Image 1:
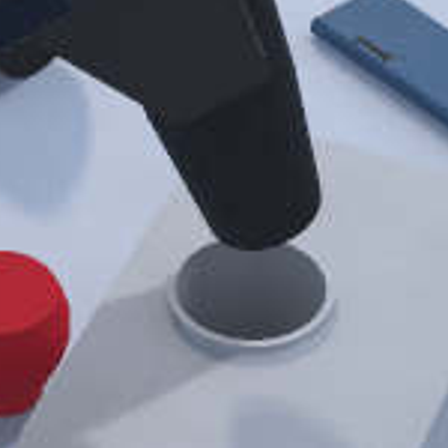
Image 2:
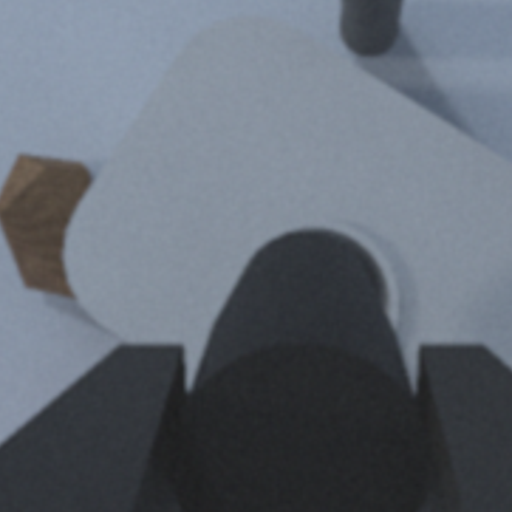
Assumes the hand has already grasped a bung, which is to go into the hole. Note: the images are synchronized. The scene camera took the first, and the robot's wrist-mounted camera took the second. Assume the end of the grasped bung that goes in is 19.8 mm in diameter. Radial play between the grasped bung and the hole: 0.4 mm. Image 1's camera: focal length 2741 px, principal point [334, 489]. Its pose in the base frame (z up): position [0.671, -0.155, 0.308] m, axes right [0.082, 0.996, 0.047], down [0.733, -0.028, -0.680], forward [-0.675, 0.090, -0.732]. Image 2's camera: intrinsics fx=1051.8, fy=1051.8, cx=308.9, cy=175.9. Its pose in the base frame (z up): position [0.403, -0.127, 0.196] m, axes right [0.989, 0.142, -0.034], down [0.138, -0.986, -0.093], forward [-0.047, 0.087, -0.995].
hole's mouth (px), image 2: [313, 304]
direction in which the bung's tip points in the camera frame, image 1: [0.23, 0.59, 0.78]
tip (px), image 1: [264, 205]
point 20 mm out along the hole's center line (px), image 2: [308, 308]
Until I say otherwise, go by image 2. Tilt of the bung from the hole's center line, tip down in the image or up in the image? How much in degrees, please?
17° up
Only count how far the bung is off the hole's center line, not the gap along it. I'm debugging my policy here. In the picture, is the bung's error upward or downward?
Upward
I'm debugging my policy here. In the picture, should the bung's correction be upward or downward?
Downward
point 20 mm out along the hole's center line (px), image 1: [254, 174]
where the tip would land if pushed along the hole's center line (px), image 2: [307, 291]
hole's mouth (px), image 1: [250, 287]
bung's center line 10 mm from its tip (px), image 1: [244, 154]
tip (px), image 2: [303, 293]
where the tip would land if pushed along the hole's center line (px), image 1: [261, 282]
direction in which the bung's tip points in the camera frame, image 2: [0.00, -0.20, 0.98]
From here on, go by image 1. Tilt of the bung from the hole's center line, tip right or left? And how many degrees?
16° right
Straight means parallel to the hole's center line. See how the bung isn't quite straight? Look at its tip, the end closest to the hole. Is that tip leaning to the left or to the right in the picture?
Right
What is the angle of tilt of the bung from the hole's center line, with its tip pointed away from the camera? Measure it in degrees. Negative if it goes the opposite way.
6
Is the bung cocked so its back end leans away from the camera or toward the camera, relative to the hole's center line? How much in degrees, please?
6° toward
